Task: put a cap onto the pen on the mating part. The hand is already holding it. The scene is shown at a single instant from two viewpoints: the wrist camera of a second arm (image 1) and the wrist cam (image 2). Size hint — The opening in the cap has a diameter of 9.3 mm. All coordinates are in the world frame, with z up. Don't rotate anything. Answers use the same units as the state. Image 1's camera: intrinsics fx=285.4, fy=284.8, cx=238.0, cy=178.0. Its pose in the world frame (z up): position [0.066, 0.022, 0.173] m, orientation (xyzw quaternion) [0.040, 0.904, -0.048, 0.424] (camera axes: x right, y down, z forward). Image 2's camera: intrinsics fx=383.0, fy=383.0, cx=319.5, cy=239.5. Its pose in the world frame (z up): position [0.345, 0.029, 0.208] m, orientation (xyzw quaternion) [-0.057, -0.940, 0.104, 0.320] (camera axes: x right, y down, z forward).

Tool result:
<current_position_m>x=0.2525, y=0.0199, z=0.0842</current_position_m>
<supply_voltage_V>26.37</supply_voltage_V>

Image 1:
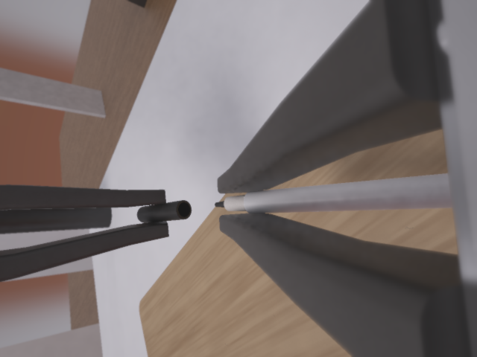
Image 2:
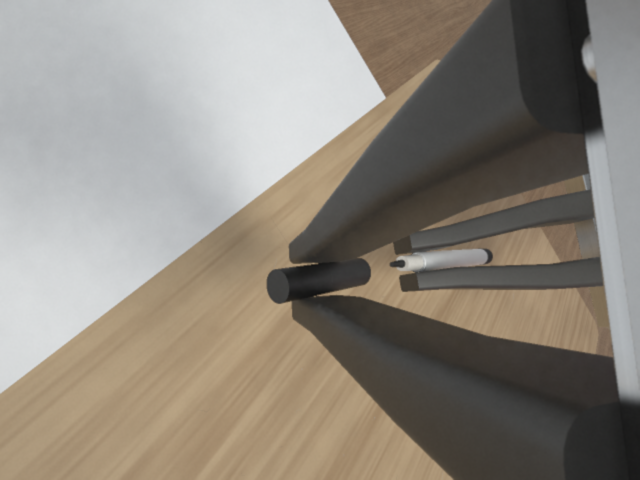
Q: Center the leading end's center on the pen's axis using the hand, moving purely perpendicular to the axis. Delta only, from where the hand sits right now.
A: x=0.0002, y=-0.0020, z=-0.0010
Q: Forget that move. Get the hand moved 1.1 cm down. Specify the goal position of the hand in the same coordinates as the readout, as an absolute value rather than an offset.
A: x=0.2525, y=0.0199, z=0.0732
